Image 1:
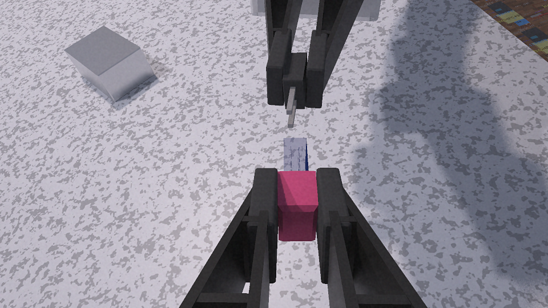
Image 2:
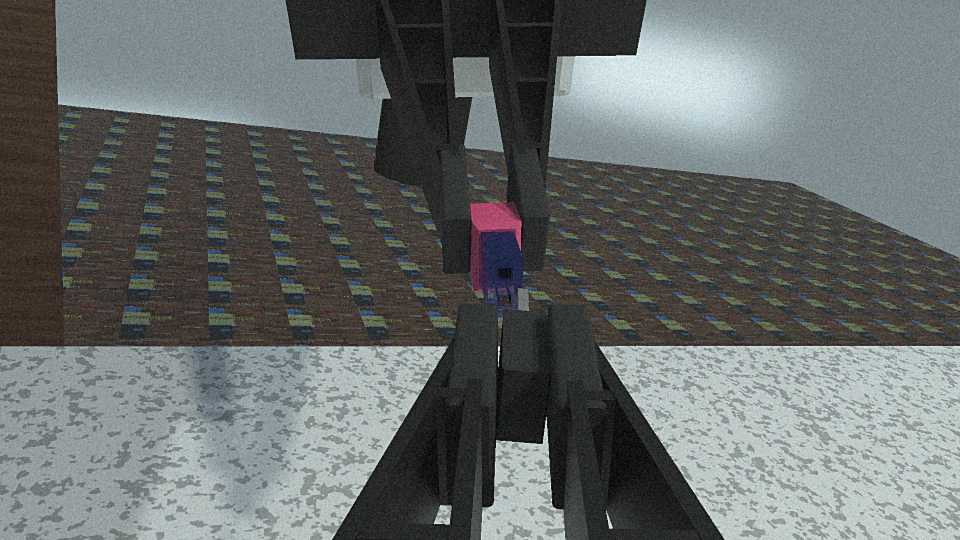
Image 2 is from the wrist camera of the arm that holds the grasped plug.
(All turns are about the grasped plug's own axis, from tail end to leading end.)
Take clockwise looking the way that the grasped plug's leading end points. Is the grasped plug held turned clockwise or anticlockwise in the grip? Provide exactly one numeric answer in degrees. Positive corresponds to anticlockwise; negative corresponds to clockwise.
-4.4
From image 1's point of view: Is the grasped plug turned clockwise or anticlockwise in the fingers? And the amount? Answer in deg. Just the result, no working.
Anticlockwise, 4.4°
